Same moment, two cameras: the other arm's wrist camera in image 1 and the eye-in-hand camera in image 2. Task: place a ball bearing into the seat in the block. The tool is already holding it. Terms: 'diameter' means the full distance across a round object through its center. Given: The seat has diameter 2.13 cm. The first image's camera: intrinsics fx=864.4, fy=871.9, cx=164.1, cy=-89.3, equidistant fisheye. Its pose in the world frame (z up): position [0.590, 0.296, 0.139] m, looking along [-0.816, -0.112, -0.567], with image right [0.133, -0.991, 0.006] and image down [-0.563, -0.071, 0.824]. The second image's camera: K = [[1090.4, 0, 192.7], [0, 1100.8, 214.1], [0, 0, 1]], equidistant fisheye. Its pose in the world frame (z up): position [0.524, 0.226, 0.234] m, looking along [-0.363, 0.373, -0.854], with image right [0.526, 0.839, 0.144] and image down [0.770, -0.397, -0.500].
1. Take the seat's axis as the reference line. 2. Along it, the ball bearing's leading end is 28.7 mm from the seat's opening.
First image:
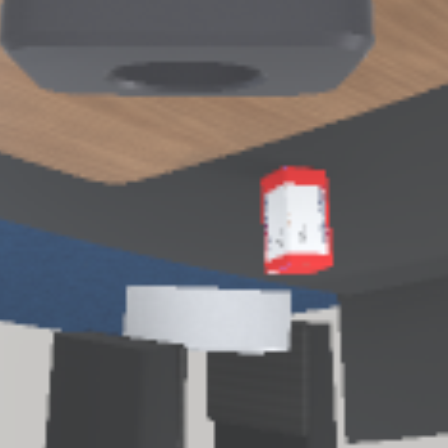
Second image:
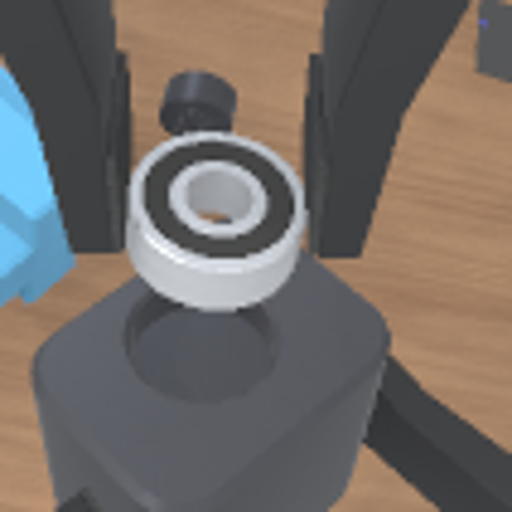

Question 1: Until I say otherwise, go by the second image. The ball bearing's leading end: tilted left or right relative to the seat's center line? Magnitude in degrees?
5° left
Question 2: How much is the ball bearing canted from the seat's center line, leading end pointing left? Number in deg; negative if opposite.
5
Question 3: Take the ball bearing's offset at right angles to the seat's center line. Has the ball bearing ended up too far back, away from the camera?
No
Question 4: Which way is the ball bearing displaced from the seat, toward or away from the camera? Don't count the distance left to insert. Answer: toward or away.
toward
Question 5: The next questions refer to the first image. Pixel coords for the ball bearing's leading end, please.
x=209, y=290
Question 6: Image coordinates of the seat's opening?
x=186, y=78
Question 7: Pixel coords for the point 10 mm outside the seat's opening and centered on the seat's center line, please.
x=185, y=150
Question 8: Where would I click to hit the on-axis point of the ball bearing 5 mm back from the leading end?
x=207, y=328
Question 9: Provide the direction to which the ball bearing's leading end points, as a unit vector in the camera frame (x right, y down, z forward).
[0.06, -0.90, 0.44]
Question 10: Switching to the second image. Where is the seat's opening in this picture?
x=202, y=336
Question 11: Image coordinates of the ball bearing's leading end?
x=211, y=237
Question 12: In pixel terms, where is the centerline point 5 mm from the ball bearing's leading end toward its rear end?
x=216, y=210
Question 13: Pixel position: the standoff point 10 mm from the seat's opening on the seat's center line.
x=204, y=294
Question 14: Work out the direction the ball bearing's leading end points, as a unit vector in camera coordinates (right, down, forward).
[-0.10, 0.63, 0.77]
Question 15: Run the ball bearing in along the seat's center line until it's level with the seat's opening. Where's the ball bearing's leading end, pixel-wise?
x=205, y=367
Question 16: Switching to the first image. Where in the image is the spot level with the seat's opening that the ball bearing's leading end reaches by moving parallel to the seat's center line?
x=210, y=72
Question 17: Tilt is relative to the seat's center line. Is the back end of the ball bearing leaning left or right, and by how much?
Left, 3°
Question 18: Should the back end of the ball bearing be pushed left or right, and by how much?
Right, 3°
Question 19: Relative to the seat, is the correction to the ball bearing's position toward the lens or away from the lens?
Away from the lens
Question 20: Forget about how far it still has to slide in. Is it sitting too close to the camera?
Yes
